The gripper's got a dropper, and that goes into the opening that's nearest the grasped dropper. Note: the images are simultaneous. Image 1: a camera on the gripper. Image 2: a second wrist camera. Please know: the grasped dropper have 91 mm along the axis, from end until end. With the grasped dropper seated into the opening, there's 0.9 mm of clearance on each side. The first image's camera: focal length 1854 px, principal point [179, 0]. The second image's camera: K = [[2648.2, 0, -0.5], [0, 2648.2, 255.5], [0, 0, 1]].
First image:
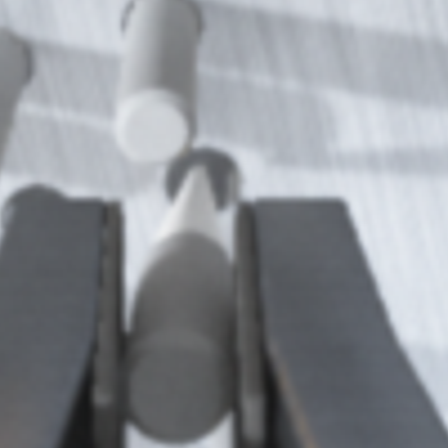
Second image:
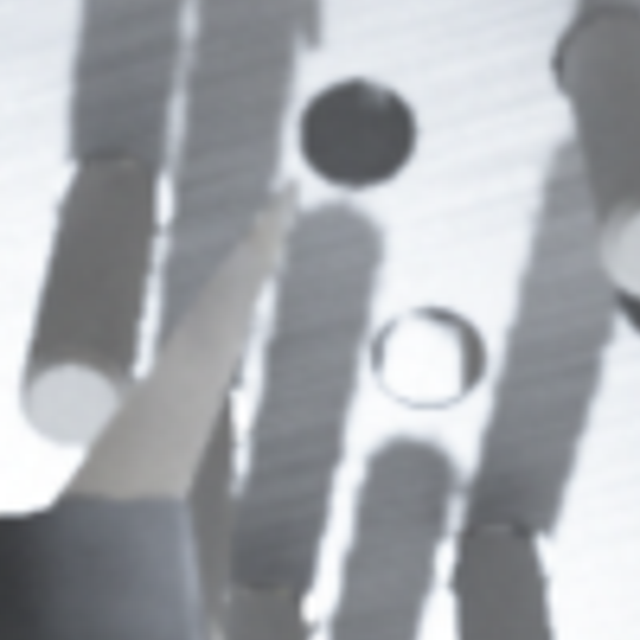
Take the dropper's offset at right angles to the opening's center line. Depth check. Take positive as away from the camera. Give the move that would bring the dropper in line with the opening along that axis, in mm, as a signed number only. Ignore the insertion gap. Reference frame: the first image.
+4.9

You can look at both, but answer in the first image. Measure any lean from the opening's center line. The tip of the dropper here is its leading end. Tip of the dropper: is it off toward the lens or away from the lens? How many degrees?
Away from the lens, 12°

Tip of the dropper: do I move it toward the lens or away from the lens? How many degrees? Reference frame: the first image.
Toward the lens, 12°
